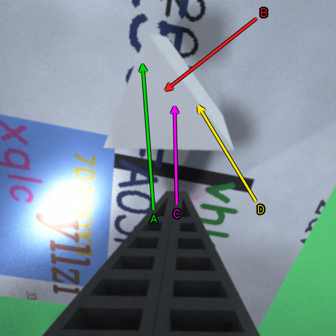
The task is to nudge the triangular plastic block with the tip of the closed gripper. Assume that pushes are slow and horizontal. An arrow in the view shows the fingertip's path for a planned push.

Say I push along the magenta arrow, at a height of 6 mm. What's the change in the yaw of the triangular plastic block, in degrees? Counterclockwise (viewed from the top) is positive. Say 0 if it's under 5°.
0
